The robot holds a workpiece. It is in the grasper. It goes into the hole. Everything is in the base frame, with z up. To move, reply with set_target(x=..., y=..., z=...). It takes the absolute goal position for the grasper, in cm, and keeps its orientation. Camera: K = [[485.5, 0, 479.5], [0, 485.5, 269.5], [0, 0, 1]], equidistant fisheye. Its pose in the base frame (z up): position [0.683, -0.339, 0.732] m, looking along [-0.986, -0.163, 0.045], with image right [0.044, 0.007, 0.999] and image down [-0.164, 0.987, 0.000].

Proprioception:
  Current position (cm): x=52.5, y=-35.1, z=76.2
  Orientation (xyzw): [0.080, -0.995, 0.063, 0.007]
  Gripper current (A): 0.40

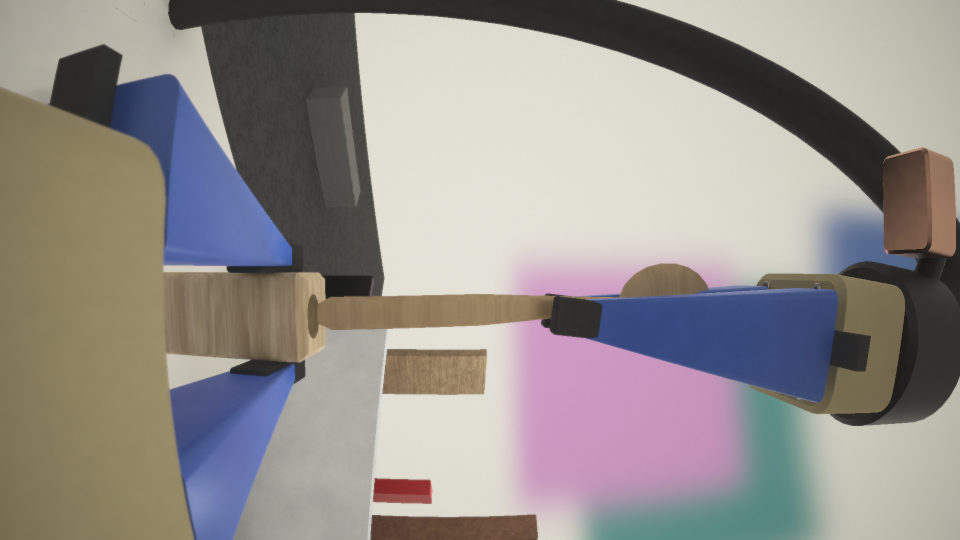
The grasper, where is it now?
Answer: x=52.5, y=-35.1, z=76.2

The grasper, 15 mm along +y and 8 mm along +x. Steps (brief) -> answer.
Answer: Now at x=52.5, y=-35.1, z=76.2
Move by x=0.8, y=1.5, z=0.0
x: 52.5 + 0.8 = 53.3
y: -35.1 + 1.5 = -33.6
z: 76.2 + 0.0 = 76.2
Answer: set_target(x=53.3, y=-33.6, z=76.2)
